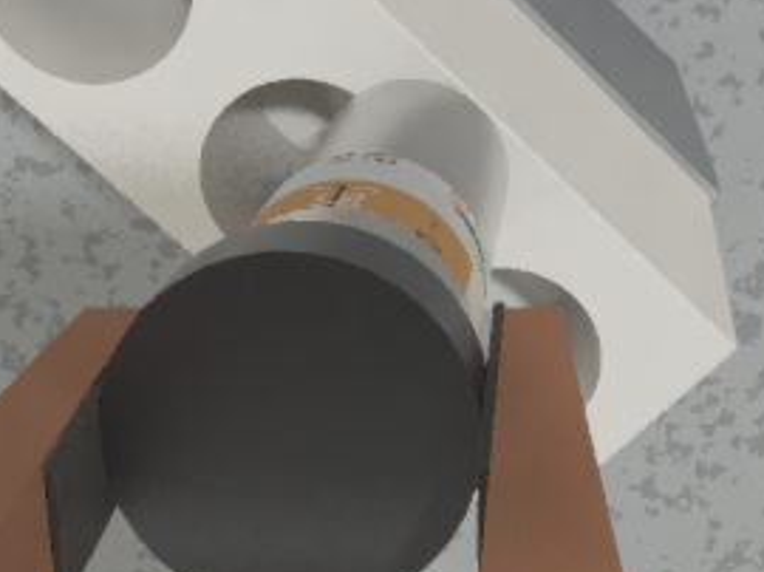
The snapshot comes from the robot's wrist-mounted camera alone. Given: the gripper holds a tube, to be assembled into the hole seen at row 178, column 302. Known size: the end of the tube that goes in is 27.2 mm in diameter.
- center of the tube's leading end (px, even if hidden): (413,172)
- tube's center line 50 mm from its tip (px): (374,256)
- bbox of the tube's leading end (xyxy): [328, 87, 498, 256]
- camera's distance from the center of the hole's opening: 27.8 cm
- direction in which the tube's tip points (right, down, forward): [0.02, -0.28, 0.96]
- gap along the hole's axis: 2.0 mm
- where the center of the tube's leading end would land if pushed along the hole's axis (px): (414,168)
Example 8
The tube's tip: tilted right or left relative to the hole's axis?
right
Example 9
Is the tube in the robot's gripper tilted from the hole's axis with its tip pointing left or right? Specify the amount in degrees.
right, 3.4 deg
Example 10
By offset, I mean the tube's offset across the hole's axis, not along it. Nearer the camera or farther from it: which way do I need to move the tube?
Farther from it.
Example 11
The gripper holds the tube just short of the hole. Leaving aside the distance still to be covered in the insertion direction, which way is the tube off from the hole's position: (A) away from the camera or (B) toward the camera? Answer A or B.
B
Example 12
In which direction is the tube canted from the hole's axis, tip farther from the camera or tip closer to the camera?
farther
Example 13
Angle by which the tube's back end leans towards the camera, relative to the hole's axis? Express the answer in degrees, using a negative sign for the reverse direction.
7.9
